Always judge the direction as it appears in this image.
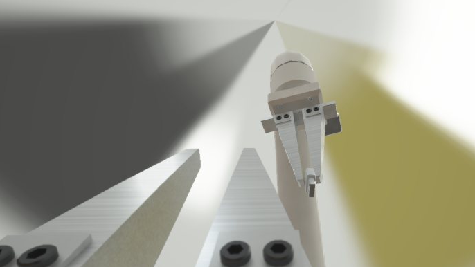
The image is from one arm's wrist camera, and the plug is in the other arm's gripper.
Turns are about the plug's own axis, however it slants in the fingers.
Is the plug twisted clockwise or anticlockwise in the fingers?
Clockwise
